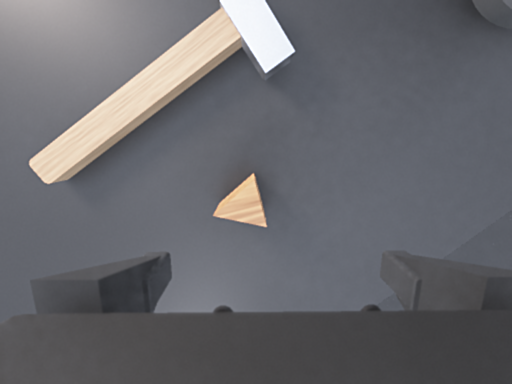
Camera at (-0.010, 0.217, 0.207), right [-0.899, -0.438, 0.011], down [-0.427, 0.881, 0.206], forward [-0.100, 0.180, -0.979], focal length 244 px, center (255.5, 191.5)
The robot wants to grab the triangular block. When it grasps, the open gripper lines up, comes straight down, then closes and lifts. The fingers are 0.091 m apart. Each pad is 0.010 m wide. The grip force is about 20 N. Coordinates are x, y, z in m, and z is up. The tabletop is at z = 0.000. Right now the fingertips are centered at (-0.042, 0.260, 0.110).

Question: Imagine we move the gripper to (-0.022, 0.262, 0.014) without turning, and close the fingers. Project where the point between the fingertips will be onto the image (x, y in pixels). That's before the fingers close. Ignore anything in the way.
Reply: (241, 198)

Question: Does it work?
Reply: Yes.

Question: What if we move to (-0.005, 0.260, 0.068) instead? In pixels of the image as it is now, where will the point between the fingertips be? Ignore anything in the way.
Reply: (213, 204)

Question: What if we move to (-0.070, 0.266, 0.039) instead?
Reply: (297, 238)

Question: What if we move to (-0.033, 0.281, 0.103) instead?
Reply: (237, 286)

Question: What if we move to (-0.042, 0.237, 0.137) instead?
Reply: (317, 246)

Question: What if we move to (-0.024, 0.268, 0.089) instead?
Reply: (234, 244)

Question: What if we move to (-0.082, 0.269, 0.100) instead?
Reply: (337, 302)

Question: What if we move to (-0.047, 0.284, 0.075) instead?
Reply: (259, 273)

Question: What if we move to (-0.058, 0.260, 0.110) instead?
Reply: (308, 278)
